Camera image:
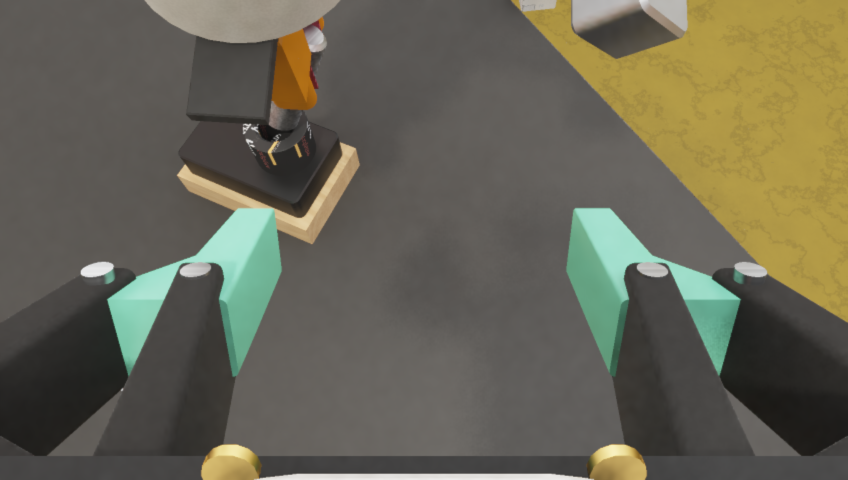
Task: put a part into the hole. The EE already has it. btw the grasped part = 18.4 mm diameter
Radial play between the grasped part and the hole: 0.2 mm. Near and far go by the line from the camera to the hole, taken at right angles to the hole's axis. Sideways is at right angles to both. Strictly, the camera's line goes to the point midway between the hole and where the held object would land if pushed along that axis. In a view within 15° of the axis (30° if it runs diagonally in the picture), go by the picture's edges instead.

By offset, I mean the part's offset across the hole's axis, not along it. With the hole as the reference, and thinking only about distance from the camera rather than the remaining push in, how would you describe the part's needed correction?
Further from the camera
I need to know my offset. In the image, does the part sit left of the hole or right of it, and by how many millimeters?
Right of it, 3.2 mm
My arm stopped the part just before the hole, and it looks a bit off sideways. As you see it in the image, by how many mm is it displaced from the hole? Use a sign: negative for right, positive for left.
-3.2 mm
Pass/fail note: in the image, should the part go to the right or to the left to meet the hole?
To the left
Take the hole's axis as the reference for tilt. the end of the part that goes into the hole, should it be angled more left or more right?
right
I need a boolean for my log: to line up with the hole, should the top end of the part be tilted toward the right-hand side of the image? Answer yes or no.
no
